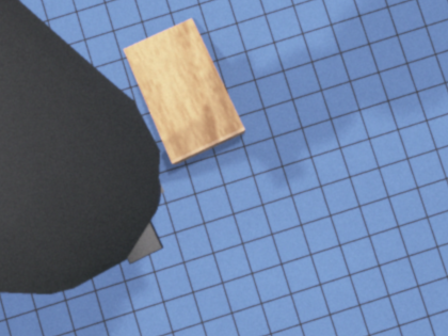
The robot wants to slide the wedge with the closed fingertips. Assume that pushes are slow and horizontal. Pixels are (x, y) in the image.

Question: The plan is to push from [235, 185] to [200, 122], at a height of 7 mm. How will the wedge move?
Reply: It slides along with almost no turn.
